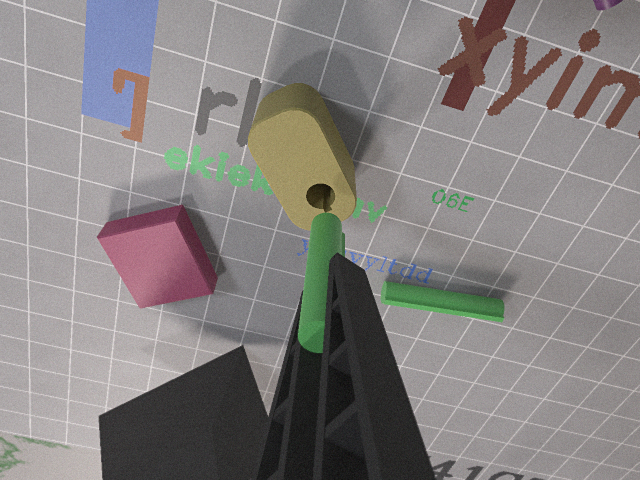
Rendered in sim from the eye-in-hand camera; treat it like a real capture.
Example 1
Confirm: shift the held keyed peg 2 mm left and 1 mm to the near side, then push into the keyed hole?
No. Swing the held keyed peg's rear end 3° to the far side, pivoting on its tip. Turn it 29° clockwise, as seen from its rear end. Then make that move, and push it straight in.
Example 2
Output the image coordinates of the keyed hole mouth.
[320, 196]
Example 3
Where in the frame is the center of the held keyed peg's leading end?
[326, 226]
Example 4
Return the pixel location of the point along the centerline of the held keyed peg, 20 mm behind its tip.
[324, 262]
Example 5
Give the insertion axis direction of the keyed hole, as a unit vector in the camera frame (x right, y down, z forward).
[0.02, -0.56, 0.83]
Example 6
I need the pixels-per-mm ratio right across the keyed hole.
3.1
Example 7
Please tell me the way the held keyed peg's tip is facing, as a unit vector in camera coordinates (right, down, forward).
[0.04, -0.51, 0.86]
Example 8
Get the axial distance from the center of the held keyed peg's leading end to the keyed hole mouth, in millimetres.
15
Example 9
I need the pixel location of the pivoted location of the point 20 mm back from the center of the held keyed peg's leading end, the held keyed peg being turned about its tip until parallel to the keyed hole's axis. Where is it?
[325, 266]
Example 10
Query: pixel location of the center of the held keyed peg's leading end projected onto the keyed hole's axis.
[319, 221]
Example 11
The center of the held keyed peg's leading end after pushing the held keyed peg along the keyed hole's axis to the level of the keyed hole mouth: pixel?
[327, 200]
